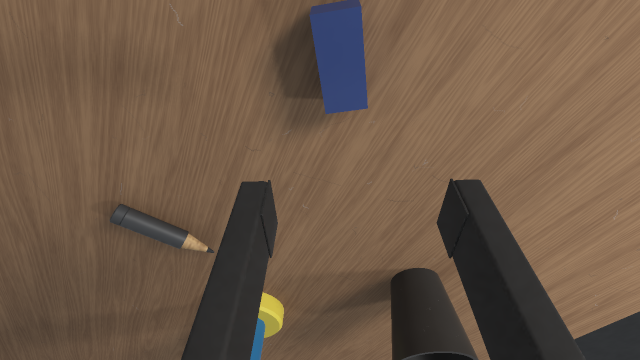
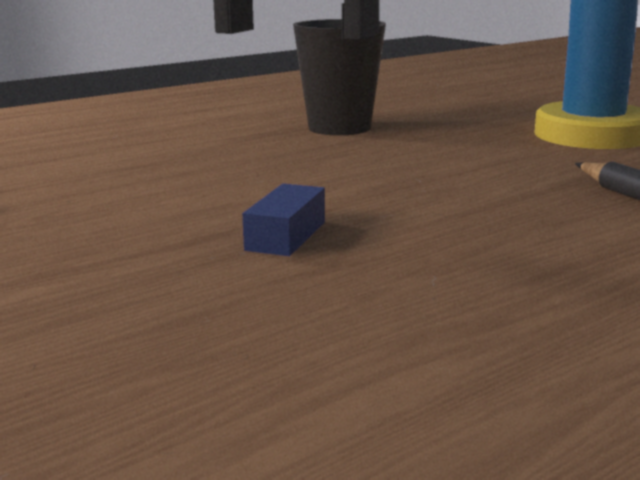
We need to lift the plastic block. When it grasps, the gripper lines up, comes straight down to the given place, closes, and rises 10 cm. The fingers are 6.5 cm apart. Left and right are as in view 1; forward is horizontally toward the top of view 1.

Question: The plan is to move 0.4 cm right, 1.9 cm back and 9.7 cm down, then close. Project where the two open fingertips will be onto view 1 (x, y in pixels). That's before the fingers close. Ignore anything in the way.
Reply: (303, 122) and (400, 121)

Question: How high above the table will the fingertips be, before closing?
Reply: 0.8 cm

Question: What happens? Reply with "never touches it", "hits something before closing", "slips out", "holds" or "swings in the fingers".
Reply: never touches it
